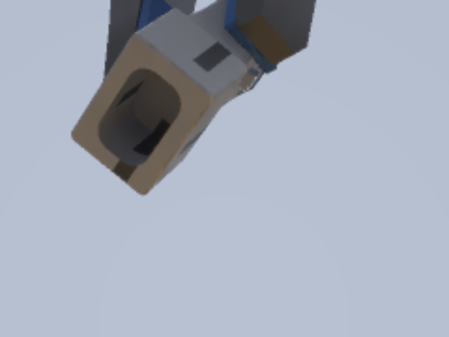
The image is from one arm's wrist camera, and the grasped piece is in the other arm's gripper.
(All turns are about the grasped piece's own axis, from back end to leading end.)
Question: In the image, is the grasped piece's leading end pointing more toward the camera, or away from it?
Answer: Toward

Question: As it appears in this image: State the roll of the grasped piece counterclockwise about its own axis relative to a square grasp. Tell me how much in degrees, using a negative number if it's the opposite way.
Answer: 23.0

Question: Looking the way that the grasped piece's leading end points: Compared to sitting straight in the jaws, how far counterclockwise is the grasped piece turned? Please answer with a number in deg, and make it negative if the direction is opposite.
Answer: -23.0

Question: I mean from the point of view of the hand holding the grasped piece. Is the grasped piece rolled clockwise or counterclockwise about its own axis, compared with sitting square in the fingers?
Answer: Clockwise
